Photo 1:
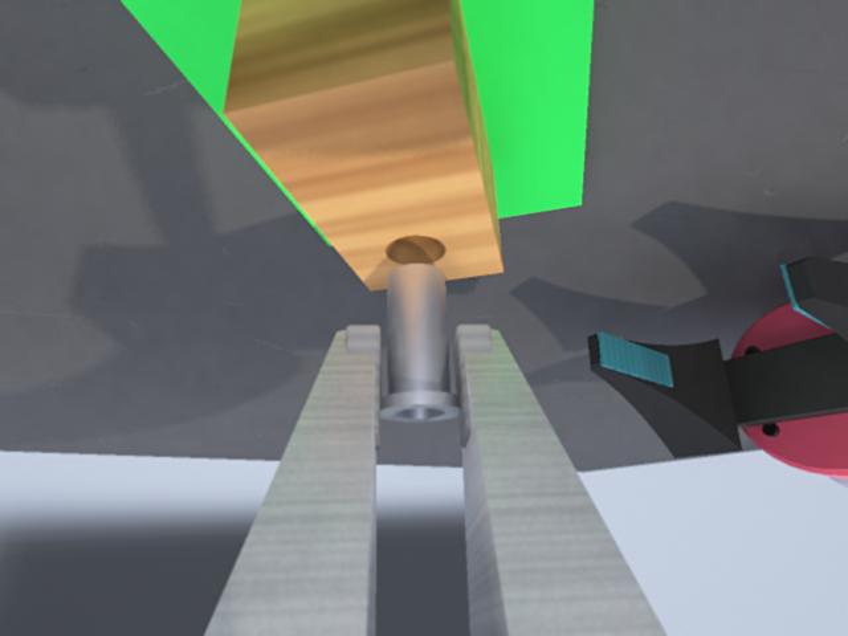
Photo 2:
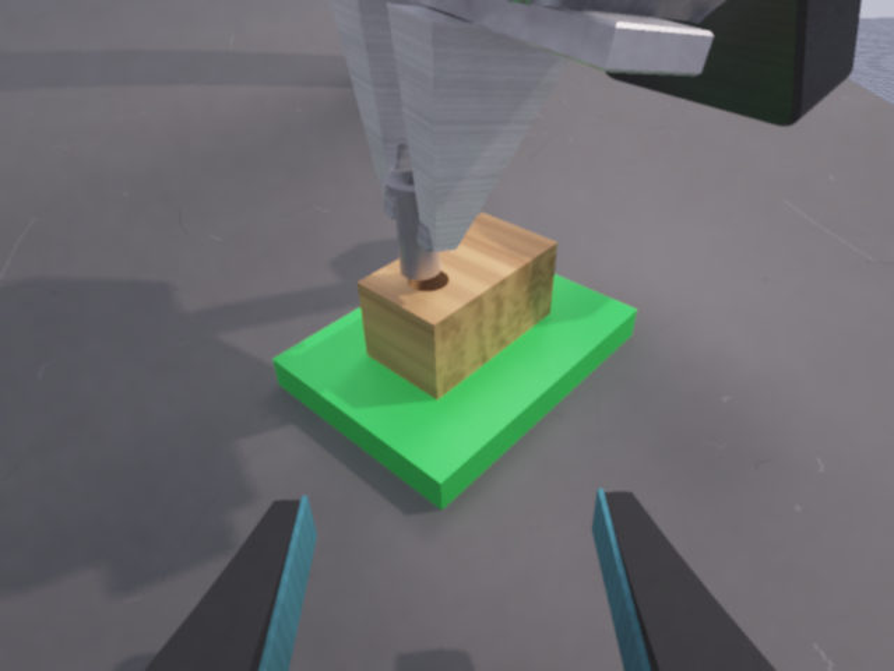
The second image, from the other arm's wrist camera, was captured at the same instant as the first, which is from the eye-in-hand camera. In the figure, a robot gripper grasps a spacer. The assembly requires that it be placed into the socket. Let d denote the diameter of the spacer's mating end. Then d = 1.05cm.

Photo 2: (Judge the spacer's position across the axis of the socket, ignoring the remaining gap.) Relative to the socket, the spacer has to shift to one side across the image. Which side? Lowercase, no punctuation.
right
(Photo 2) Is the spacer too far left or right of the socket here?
left
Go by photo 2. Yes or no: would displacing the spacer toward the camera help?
No
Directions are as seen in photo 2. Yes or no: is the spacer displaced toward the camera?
Yes
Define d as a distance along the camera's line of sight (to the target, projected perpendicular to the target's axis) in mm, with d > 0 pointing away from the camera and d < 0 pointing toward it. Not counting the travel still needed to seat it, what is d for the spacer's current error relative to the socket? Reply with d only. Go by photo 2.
-1
